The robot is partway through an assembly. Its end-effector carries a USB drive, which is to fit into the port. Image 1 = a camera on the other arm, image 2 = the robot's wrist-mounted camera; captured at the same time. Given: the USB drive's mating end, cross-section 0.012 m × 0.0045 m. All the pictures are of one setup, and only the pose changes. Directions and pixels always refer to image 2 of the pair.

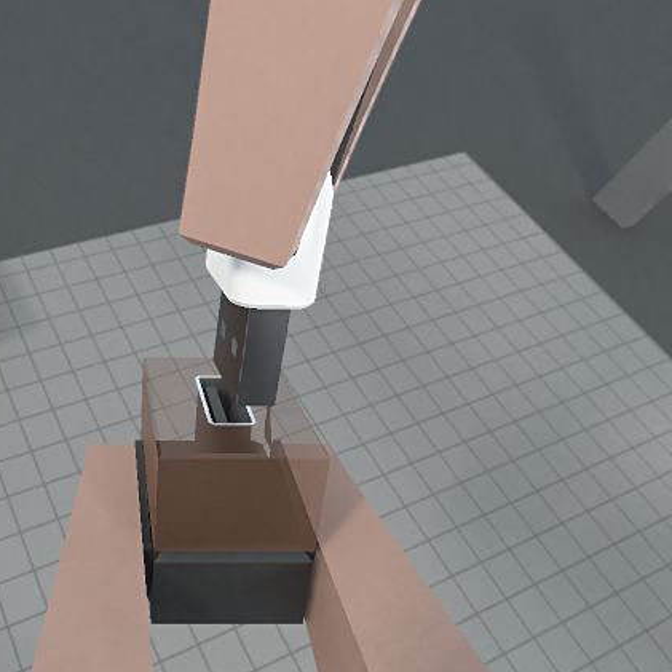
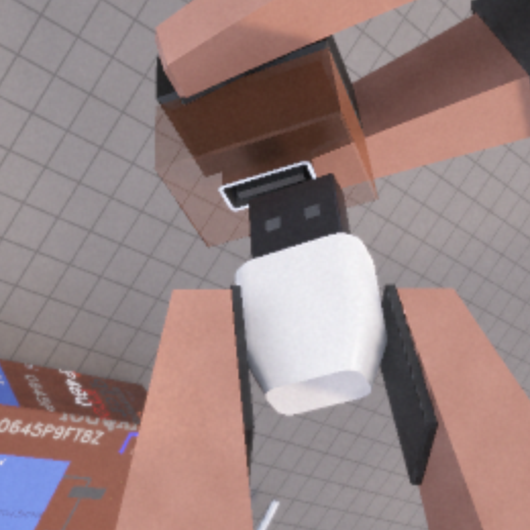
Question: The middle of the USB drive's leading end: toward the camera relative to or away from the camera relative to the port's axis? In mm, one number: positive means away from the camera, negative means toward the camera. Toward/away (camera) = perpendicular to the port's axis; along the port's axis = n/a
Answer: -2.1
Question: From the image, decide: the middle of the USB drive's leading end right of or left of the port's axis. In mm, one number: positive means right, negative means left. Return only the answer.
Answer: 3.4
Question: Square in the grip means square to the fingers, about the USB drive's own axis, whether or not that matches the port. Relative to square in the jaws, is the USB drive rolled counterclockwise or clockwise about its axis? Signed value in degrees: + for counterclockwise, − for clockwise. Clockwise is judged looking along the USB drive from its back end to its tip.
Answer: 28
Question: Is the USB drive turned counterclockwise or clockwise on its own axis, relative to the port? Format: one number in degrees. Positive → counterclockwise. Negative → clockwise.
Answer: 3
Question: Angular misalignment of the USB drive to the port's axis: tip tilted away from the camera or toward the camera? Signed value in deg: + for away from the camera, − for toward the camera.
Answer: 2
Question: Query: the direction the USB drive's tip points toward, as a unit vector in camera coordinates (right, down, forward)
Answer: [-0.01, -0.70, 0.71]

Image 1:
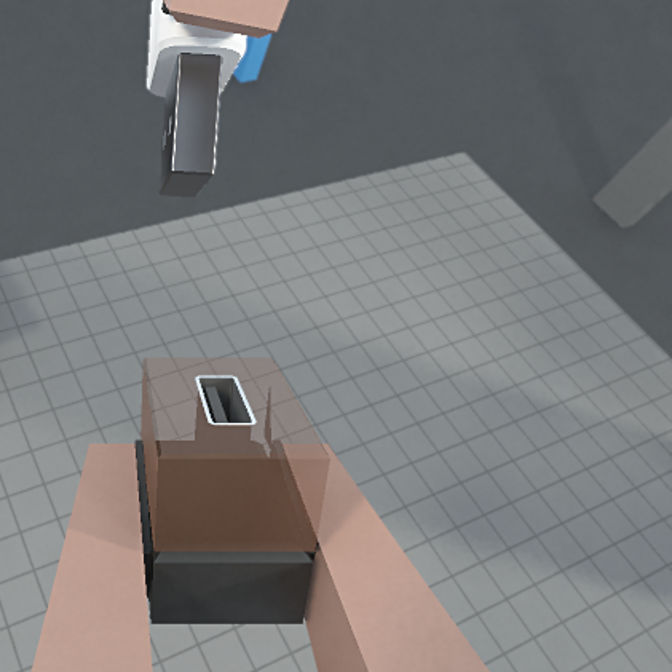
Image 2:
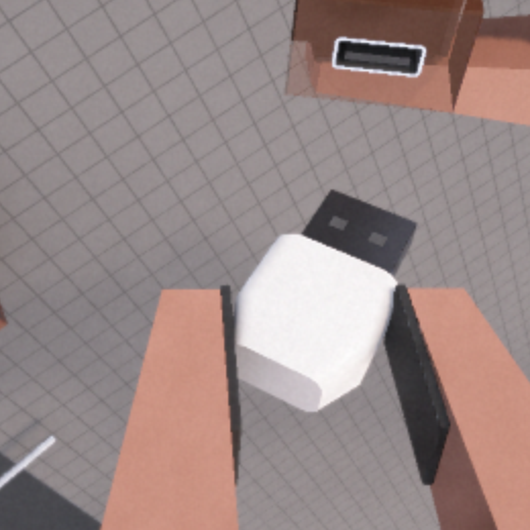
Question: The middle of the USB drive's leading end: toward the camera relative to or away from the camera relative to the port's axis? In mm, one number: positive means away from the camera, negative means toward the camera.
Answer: 6.2
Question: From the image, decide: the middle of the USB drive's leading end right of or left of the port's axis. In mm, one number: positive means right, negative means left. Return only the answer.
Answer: -1.0
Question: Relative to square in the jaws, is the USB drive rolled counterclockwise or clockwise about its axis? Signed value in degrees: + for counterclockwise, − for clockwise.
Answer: -2
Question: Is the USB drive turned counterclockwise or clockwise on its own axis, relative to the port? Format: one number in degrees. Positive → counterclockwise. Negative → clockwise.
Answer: 0
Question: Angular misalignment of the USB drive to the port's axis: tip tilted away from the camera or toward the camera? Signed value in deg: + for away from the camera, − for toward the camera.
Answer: 7
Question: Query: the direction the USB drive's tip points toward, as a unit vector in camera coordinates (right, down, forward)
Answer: [0.49, -0.56, 0.66]

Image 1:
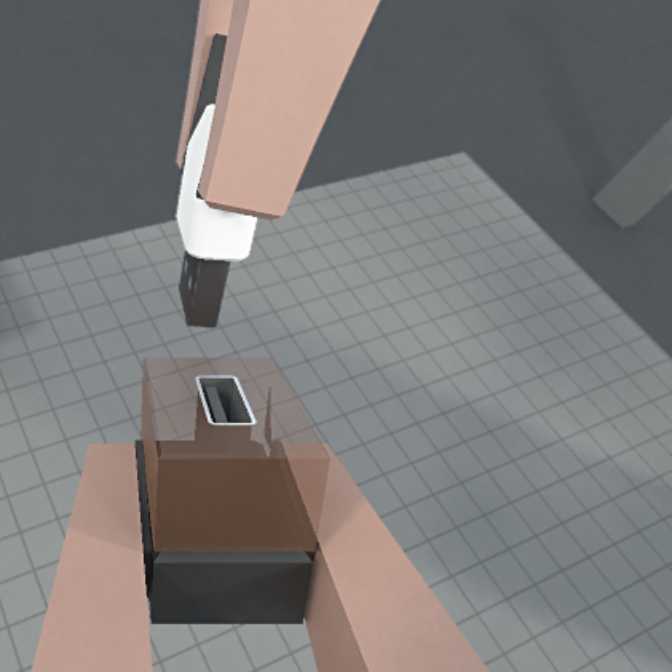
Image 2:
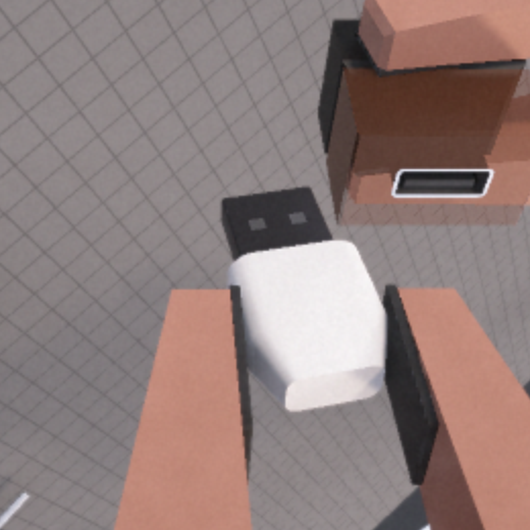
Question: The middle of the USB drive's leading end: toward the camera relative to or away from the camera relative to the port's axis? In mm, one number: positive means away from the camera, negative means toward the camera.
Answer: -6.4
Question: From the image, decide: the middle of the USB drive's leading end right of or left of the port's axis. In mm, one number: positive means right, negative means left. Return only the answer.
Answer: -23.5
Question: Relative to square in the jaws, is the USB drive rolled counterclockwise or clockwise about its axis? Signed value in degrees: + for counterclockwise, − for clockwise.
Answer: 1
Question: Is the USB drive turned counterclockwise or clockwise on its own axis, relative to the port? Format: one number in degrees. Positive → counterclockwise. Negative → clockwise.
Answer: 1
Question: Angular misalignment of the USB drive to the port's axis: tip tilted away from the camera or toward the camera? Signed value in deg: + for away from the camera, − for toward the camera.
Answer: 2
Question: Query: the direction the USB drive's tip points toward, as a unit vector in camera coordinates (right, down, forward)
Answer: [-0.20, -0.65, 0.73]

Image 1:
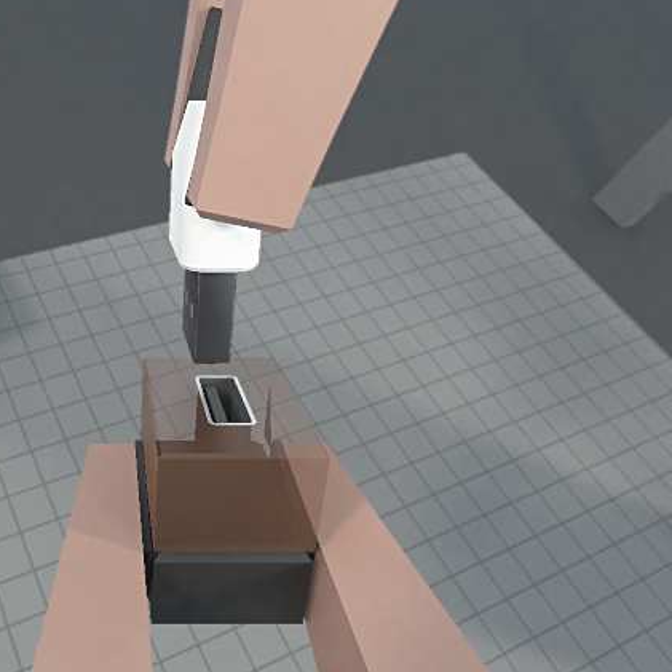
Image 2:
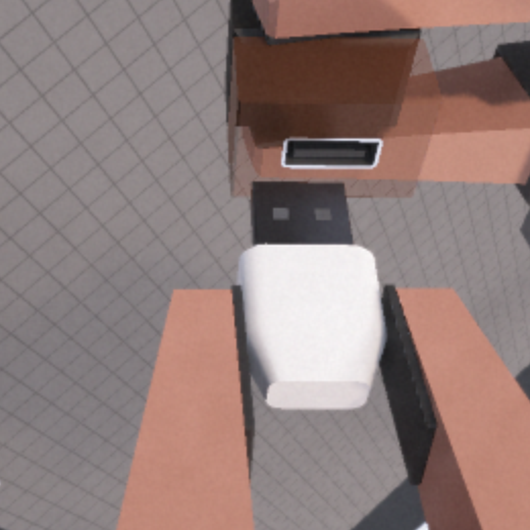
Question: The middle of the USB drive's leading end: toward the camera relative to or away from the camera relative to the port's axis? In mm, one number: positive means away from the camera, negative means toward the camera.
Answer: 0.9
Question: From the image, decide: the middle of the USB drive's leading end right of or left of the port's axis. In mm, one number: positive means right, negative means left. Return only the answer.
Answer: -5.3
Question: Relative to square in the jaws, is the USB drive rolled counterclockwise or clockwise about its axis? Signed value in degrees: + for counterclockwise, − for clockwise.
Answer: 0
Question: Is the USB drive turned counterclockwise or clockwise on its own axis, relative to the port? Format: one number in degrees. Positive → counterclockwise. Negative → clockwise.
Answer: 0
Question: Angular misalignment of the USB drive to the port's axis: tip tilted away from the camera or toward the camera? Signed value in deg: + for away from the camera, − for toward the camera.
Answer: 0
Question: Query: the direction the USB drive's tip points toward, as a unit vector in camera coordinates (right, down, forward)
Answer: [0.00, -0.73, 0.68]

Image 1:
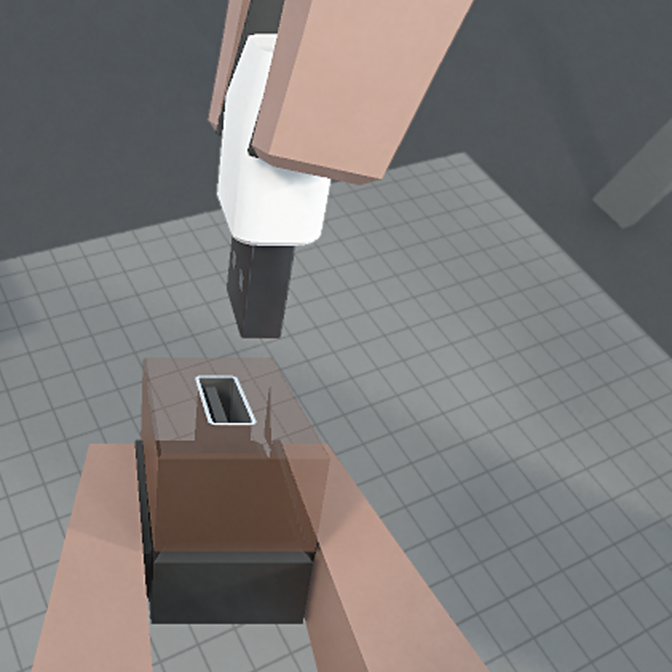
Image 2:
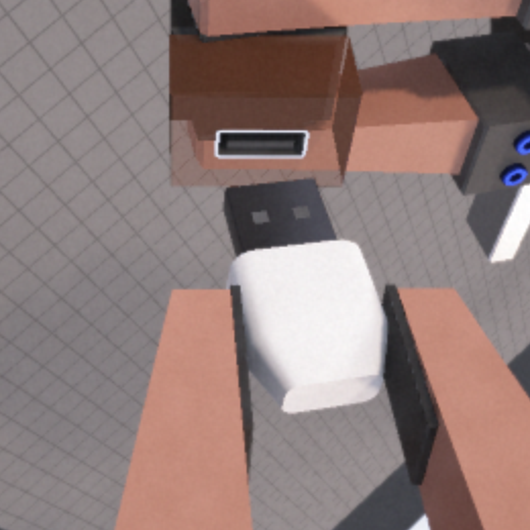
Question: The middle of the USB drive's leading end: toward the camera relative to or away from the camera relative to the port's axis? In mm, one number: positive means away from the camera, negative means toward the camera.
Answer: -2.4
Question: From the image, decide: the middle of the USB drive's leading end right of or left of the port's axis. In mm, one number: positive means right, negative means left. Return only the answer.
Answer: 0.3
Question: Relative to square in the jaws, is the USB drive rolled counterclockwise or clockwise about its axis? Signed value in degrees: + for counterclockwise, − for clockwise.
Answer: -2
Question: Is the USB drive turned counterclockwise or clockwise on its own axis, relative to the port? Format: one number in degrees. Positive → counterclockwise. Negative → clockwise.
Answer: -1
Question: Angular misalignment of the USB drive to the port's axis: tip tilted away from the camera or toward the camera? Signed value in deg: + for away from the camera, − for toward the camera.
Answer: -2
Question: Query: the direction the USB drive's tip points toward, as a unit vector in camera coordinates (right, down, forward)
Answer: [-0.19, -0.73, 0.66]
